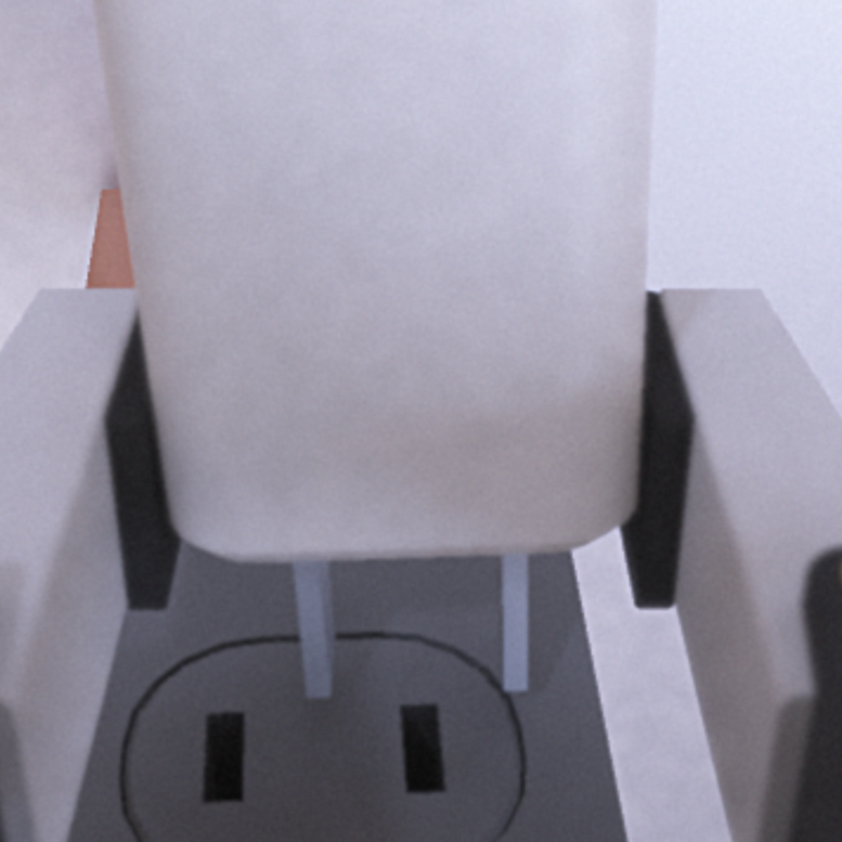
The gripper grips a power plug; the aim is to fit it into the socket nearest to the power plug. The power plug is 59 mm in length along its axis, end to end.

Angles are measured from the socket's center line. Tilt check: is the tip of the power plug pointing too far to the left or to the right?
right
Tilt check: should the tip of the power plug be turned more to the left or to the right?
left
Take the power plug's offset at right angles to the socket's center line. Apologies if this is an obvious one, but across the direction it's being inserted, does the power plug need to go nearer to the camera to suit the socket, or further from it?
nearer
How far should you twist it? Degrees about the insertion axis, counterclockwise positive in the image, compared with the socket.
+3
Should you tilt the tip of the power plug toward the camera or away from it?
away
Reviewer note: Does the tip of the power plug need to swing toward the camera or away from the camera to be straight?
The tip needs to swing 9° away from the camera.
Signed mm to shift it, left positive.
6.2 mm
